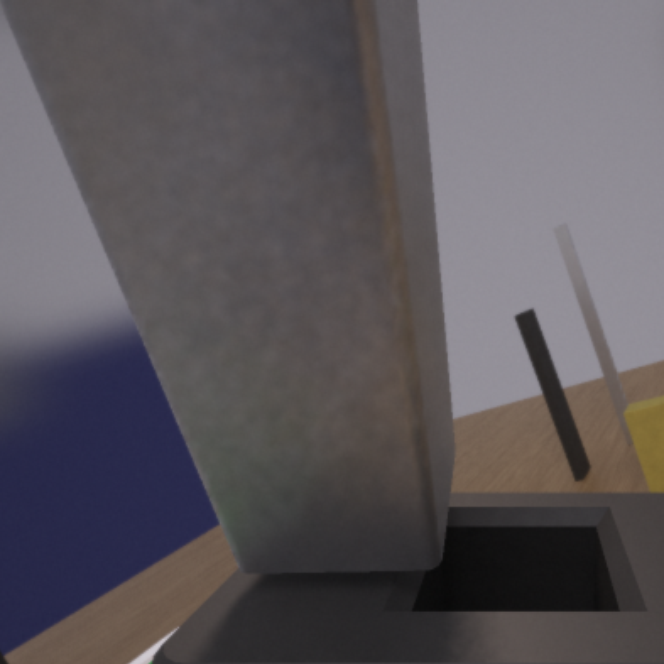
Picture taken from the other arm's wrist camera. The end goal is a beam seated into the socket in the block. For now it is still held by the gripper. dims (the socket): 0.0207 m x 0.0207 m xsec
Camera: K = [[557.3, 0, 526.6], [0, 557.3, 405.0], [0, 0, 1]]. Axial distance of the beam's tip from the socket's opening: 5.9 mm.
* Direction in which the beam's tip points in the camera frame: [-0.01, 0.83, 0.56]
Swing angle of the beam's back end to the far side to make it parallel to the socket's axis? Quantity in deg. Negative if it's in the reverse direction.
21
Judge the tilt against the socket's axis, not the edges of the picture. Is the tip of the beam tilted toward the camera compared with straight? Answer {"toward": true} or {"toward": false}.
{"toward": false}
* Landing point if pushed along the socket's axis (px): (363, 549)
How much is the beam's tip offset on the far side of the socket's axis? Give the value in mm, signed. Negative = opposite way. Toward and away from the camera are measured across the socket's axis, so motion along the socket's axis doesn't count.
3.0
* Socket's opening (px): (517, 549)
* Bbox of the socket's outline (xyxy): [408, 512, 622, 599]
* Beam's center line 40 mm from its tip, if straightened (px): (333, 111)
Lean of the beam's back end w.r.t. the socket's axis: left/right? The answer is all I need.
Left
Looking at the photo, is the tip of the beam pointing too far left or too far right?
It's pointing too far right.
